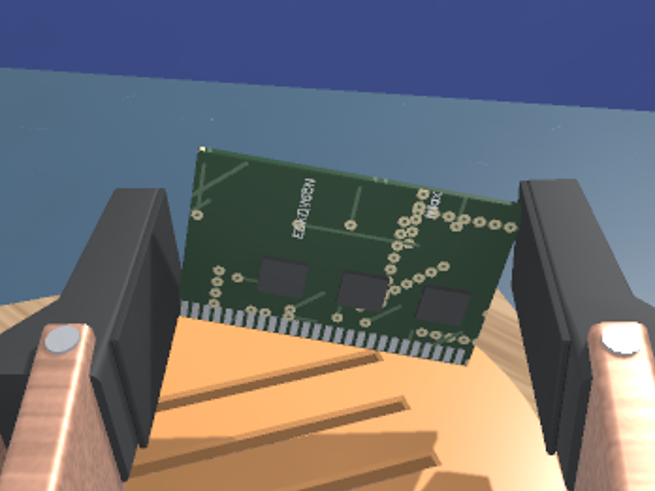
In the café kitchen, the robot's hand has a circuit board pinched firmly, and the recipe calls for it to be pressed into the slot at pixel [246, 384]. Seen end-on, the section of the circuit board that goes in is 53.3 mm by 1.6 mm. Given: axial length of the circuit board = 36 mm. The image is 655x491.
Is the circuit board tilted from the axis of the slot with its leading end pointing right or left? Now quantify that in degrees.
9° left
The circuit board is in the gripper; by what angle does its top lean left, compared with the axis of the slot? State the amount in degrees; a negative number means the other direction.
-9
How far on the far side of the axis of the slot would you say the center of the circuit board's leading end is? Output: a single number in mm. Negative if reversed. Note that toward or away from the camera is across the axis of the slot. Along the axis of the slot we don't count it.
-2
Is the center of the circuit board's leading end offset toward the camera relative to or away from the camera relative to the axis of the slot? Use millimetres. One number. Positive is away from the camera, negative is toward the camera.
-2
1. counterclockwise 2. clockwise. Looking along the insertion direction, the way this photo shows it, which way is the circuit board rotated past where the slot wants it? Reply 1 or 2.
2
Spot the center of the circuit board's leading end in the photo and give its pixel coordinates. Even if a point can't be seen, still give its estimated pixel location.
(321, 338)
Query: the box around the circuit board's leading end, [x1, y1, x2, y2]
[179, 310, 463, 366]
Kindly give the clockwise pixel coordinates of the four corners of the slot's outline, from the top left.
(104, 411), (374, 351), (379, 359), (106, 421)
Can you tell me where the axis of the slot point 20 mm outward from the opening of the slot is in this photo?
(244, 304)
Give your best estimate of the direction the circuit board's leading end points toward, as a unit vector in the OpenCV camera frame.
[-0.15, 0.86, 0.49]
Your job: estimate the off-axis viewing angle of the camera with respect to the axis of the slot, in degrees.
44
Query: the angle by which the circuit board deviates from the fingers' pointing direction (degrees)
94
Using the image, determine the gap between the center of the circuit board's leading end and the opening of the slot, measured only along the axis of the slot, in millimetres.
14
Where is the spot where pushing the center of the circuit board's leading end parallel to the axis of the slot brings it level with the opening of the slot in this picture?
(320, 394)
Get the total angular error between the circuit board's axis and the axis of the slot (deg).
9
